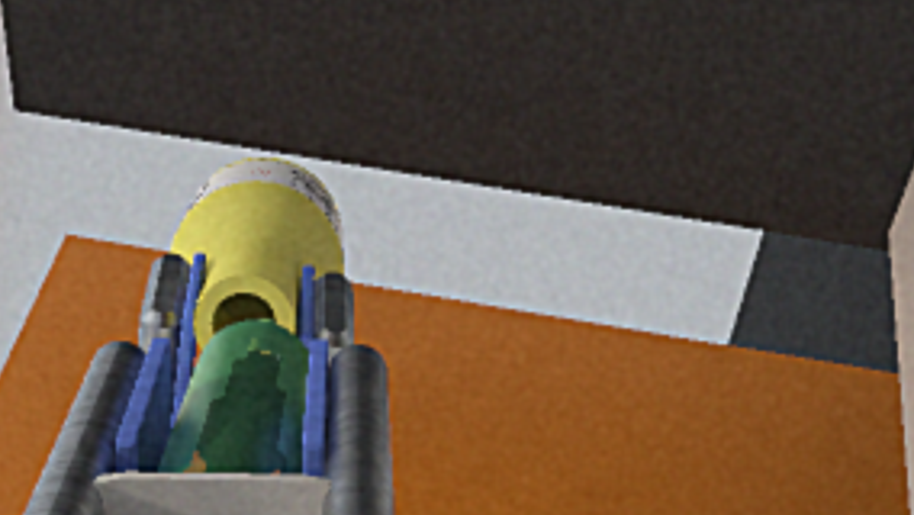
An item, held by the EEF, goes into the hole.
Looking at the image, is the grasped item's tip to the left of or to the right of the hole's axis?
right
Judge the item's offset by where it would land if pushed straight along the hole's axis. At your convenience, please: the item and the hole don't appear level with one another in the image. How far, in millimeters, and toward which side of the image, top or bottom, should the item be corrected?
Toward the bottom, 1.1 mm
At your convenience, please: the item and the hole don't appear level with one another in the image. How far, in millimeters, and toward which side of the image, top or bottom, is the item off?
Toward the top, 1.1 mm
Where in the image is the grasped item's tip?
[265, 334]
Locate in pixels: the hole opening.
[244, 324]
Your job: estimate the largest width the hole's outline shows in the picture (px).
65 px
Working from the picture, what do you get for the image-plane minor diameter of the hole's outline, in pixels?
63 px
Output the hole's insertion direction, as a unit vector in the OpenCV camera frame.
[-0.01, -0.21, 0.98]
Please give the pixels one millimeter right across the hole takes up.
7.2
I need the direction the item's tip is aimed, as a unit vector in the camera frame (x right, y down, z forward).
[0.00, -0.22, 0.98]
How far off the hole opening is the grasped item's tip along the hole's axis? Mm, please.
Unclear from nearly end-on: probably 0 to 20 mm. A look from the side would settle it.
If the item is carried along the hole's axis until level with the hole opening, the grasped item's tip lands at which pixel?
[268, 316]
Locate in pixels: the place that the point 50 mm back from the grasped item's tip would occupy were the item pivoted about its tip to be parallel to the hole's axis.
[247, 450]
